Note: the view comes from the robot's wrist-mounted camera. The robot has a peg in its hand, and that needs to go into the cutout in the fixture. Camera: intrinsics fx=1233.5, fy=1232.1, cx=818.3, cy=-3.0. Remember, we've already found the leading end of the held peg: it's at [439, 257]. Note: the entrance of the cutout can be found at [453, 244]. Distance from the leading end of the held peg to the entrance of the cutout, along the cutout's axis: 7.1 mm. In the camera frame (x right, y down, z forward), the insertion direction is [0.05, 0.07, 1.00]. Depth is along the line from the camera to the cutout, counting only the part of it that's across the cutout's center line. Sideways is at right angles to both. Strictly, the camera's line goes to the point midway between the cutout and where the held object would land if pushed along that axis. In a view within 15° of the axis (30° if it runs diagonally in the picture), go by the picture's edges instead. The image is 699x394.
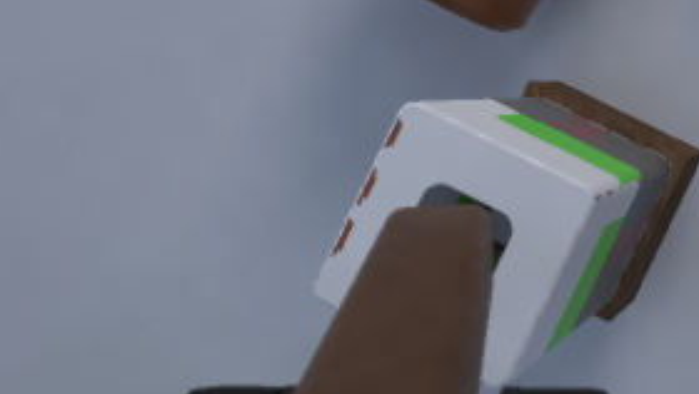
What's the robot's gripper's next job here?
Tilt the peg's tail end 12° up in the image and 12° away from the camera, pivoting on its tip. Turn it 26° clockwise, as seen from its tail end. Move the peg 0.8 mm up in the image and 0.8 mm away from the camera. Then push it straight in.
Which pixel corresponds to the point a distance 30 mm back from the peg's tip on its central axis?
[410, 348]
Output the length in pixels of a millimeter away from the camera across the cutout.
8.8
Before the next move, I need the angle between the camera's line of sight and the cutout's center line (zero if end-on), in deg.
20°
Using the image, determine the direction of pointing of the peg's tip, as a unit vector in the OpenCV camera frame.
[-0.22, -0.05, 0.97]
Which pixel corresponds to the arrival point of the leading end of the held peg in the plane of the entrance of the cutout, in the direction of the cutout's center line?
[461, 248]
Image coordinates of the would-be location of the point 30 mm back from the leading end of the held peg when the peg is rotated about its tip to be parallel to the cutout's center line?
[310, 307]
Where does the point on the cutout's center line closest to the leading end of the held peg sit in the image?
[430, 252]
